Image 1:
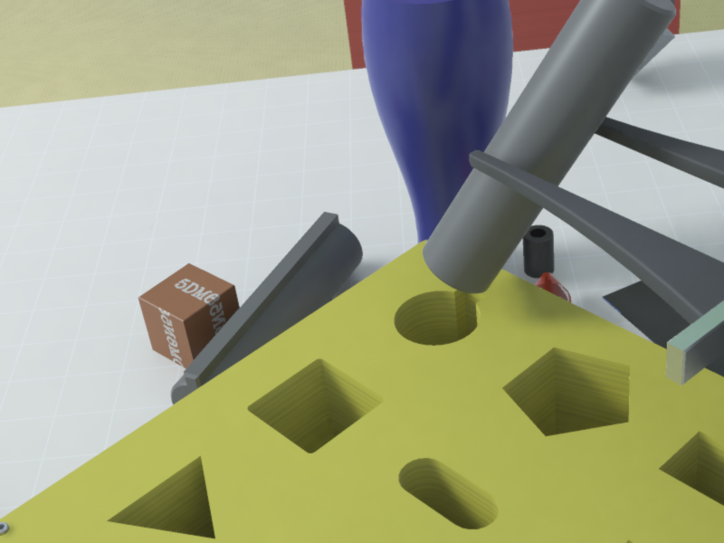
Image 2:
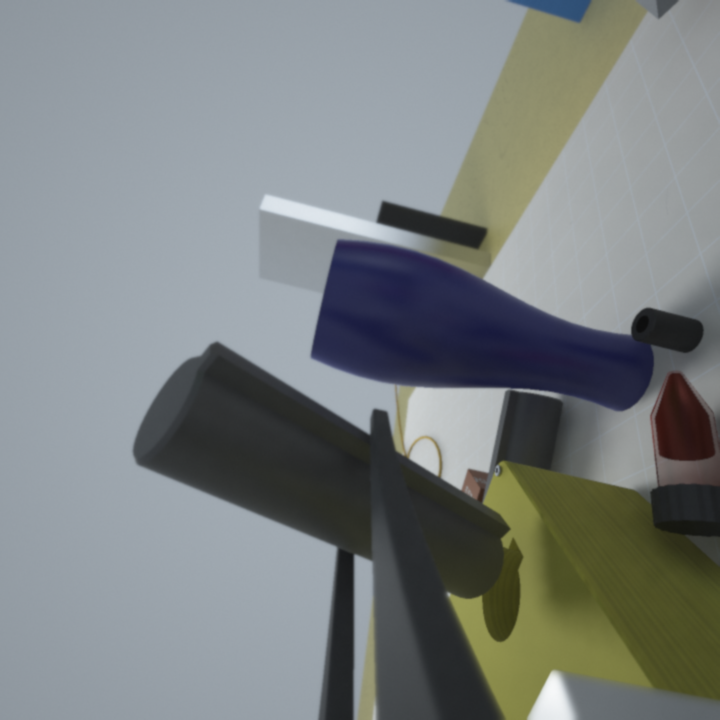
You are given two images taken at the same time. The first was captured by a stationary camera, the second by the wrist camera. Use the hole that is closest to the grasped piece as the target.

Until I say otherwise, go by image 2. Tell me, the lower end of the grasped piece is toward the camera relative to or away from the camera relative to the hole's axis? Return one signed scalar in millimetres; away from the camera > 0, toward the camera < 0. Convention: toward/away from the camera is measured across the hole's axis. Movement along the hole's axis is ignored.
-6.3

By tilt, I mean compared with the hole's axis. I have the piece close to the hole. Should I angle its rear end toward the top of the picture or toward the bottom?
Bottom

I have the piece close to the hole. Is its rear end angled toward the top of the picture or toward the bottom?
Top

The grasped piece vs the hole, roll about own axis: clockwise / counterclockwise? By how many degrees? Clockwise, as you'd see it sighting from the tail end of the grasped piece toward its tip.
Clockwise, 3°

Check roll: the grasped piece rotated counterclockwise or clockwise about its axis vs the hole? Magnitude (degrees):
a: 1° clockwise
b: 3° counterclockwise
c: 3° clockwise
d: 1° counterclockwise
c

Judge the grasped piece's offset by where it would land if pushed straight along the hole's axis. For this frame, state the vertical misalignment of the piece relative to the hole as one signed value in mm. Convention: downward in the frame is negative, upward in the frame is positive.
+9.8 mm

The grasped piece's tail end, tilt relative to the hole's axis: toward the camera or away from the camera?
Toward

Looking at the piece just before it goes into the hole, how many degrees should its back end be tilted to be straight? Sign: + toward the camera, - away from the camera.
-33°

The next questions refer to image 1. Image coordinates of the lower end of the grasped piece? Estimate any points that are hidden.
(454, 269)

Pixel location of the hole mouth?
(437, 317)

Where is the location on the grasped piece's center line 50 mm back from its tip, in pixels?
(525, 162)

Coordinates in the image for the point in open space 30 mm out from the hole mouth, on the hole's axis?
(430, 251)

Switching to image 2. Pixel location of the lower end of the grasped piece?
(470, 557)

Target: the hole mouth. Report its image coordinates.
(499, 592)

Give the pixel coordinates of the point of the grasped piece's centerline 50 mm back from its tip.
(375, 510)

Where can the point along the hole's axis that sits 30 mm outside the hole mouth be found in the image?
(421, 576)

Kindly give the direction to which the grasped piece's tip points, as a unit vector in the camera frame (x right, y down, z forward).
[0.70, 0.49, 0.51]

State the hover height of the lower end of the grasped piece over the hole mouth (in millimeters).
14.6 mm

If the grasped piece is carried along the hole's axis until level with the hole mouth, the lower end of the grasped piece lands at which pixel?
(509, 565)

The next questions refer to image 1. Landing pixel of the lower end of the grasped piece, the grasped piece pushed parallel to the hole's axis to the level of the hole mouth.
(457, 301)

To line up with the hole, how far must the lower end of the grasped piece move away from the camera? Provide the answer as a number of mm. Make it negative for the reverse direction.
-8.5

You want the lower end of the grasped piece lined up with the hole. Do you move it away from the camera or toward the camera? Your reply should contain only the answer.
Toward
